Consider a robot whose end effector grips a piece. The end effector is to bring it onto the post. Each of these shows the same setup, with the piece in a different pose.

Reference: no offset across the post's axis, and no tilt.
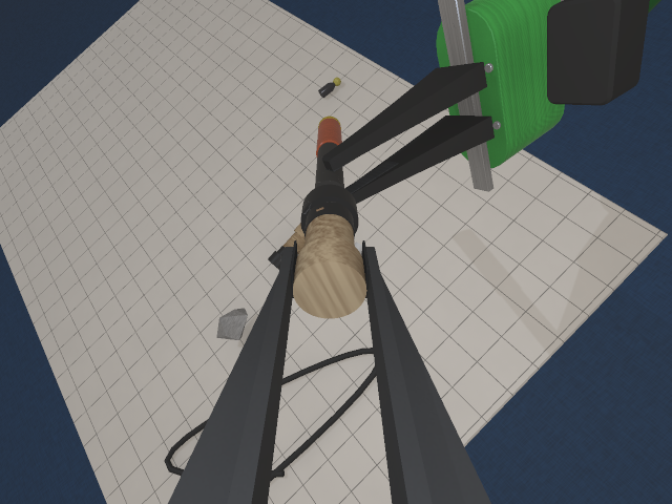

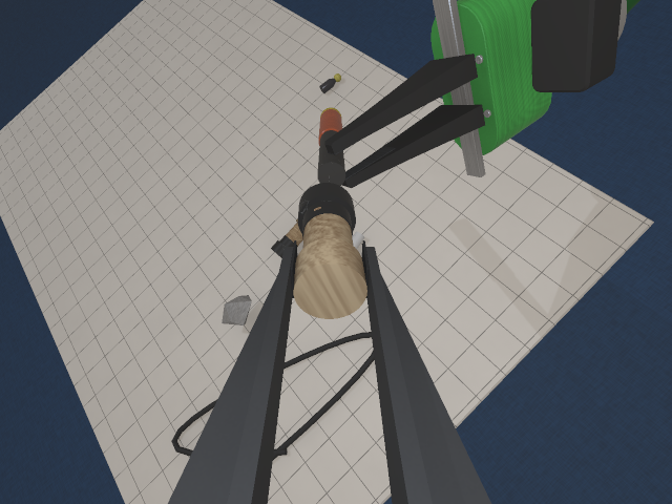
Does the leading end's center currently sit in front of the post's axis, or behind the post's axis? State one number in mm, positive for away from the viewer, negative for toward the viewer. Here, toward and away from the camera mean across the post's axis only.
1.2
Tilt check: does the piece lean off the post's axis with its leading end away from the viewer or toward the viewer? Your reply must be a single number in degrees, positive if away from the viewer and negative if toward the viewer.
-2
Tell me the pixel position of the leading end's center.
x=326, y=207

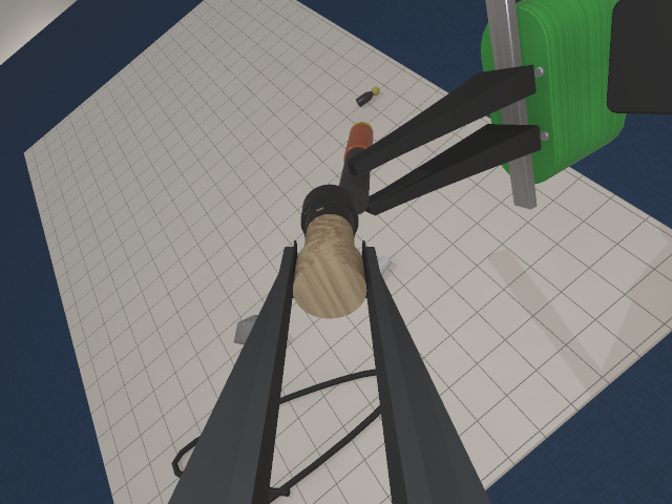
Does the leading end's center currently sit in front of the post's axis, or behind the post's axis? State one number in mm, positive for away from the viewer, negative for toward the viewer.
5.4
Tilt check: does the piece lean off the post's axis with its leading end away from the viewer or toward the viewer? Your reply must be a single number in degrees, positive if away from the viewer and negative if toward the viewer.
-1
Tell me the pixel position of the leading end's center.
x=329, y=209

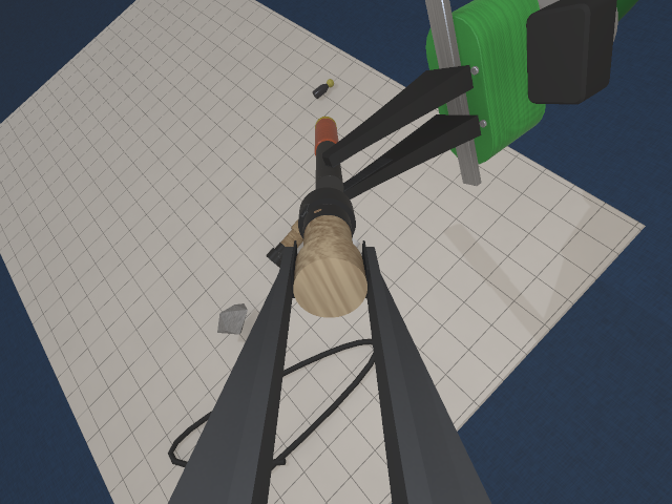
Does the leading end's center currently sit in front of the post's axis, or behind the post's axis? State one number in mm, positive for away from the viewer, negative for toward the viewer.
-1.7
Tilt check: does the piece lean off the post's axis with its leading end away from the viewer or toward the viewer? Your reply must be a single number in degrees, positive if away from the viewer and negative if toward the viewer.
2
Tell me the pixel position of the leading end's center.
x=326, y=212

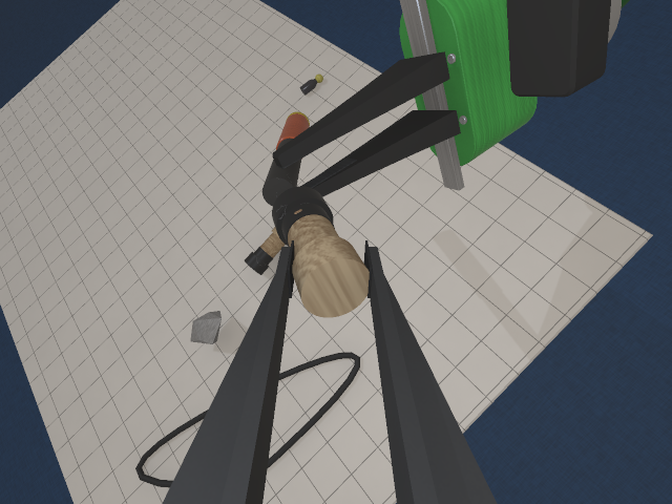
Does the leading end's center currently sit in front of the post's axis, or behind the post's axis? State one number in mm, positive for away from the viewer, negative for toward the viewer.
3.2
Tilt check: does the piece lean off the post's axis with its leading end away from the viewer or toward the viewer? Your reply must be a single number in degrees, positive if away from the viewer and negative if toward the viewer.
5
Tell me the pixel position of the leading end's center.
x=299, y=211
